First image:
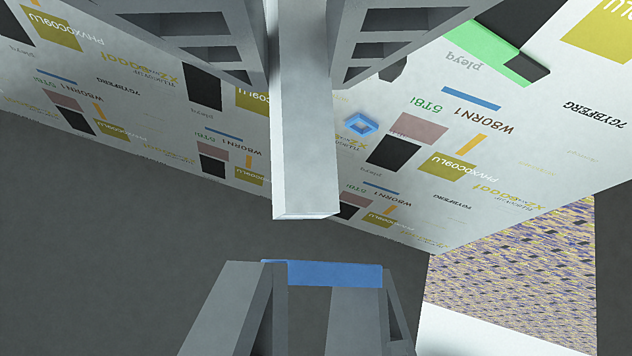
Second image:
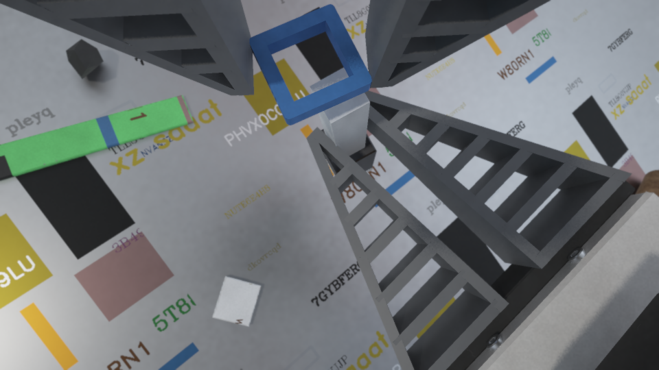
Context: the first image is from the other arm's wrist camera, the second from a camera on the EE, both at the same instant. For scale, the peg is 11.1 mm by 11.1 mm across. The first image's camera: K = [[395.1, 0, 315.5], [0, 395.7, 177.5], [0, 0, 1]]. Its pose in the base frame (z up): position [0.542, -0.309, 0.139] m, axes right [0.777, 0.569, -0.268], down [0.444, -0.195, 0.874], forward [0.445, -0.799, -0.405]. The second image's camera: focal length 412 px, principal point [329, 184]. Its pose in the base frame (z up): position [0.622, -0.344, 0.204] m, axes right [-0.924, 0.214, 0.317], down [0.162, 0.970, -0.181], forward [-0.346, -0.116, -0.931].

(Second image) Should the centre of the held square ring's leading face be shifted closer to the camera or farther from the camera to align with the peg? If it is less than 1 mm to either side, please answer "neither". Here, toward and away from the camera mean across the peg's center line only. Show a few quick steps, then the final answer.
The second image: leading end at [310, 69], peg at [339, 94]
The first image: leading end at [317, 261], peg at [305, 216]
Let g be the gap along the axis, d the offset away from the second image's camera, and s the offset to the right in the second image
s ≈ -5.6 mm
In the second image it looks 6.3 mm out along the axis: 0.32 g + 0.94 d + 0.08 s = 6.3
In the first image it looks 10.0 mm out along the axis: 0.99 g + 0.09 d - 0.06 s = 10.0
Solving: g = 9.4 mm, d = 4.0 mm
Final answer: closer
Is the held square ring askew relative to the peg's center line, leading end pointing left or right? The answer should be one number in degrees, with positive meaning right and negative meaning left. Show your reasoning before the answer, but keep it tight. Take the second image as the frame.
Leading end at [310, 69]
10 mm back along its center line: [309, 47]
If it were straight, that would be at [305, 50]
The difference has a component of 4.4 px right
At about 4.88 px/mm, that's 4.4 / 4.88 = 0.9 mm
Its tail end leans asin(0.9 / 10) = 5° that way, so its leading end points left
Final answer: -5
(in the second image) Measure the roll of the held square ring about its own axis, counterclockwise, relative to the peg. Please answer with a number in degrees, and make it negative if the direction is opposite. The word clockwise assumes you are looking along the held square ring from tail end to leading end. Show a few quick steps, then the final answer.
Across its leading end, its midline runs from [269, 87] to [351, 51]
Matched to the peg, that would run from [270, 89] to [350, 49]
So it's rolled about 3° clockwise
Final answer: -3
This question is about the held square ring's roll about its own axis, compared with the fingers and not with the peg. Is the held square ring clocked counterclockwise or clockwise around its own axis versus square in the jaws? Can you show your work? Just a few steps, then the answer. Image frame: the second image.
Across its leading end, its midline runs from [269, 87] to [351, 51]
Square in the fingers, that would run from [265, 71] to [355, 66]
So it's rolled about 22° counterclockwise
Final answer: counterclockwise
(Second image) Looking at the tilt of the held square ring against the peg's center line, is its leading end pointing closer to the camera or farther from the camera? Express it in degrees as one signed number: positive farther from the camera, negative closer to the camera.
-3
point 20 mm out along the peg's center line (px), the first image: [309, 318]
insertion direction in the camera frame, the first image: [-0.05, -0.98, 0.20]
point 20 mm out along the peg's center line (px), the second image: [335, 61]
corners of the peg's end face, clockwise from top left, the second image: [309, 86], [348, 64], [370, 102], [330, 123]
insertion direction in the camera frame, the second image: [0.06, 0.10, 0.99]
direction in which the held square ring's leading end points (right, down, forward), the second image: [-0.02, 0.17, 0.99]
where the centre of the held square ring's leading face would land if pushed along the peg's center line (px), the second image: [314, 83]
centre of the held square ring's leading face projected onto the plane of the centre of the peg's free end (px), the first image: [315, 218]
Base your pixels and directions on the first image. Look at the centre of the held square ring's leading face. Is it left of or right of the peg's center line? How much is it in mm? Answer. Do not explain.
right, 2.3 mm
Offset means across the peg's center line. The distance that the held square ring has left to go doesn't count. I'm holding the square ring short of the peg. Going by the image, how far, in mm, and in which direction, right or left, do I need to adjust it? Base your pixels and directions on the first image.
2.3 mm, left
